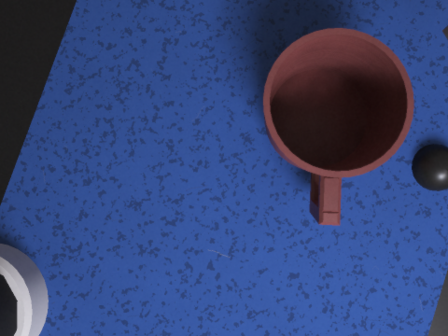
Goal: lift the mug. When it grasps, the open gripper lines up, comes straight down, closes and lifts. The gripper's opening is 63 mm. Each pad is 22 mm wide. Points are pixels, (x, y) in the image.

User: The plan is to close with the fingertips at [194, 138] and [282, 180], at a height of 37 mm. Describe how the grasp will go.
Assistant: A finger hits the mug on the way in.
